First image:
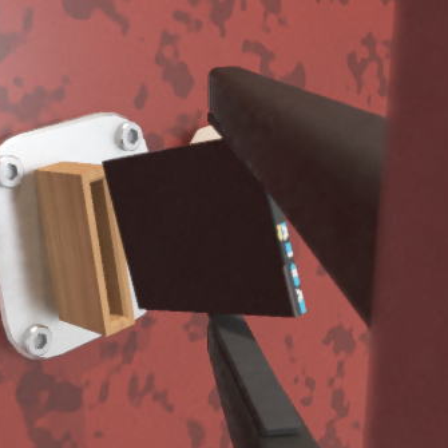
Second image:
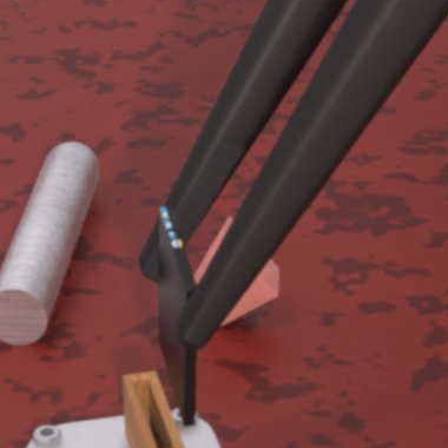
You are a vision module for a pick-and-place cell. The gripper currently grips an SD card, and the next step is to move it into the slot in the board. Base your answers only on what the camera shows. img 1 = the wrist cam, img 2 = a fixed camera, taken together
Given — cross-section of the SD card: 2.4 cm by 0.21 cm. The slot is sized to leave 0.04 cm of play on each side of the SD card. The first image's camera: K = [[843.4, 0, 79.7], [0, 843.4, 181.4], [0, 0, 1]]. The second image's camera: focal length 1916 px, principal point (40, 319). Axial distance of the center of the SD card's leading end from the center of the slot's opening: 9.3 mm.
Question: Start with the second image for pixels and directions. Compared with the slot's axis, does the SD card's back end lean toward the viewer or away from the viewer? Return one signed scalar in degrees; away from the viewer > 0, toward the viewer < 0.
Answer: -10

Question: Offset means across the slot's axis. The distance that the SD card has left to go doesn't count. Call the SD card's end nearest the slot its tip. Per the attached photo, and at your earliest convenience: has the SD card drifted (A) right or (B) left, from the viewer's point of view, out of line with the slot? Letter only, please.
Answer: A

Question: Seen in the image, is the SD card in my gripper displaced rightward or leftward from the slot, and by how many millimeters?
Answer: Rightward, 4.5 mm

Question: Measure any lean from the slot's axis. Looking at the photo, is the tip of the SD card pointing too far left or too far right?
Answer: It's pointing too far left.

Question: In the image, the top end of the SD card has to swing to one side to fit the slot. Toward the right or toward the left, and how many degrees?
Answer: Toward the left, 2°

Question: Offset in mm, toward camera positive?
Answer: 4.7 mm

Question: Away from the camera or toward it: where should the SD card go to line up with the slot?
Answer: Away from it
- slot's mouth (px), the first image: (109, 251)
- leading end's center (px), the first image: (124, 234)
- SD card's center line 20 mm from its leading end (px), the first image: (213, 228)
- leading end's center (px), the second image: (176, 383)
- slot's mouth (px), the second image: (153, 411)
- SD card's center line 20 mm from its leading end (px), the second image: (177, 300)
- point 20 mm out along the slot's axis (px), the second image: (149, 321)
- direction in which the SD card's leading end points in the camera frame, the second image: [0.04, 0.76, 0.64]
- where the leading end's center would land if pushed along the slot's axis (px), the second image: (177, 424)
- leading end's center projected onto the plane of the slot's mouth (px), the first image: (87, 227)

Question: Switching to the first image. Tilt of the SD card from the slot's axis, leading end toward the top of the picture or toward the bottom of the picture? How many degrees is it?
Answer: 9° down

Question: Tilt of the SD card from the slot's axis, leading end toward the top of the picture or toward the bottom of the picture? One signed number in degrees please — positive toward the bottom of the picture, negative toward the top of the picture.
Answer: +9
